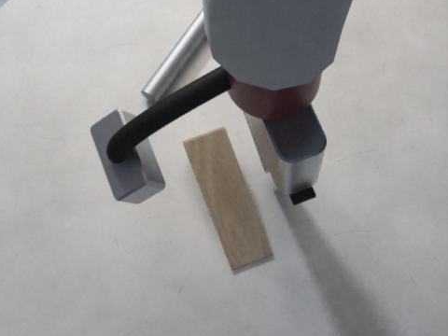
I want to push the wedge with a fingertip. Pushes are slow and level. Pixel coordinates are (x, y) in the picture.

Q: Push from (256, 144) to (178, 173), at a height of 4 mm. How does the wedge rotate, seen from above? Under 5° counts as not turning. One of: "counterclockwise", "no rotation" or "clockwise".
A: counterclockwise
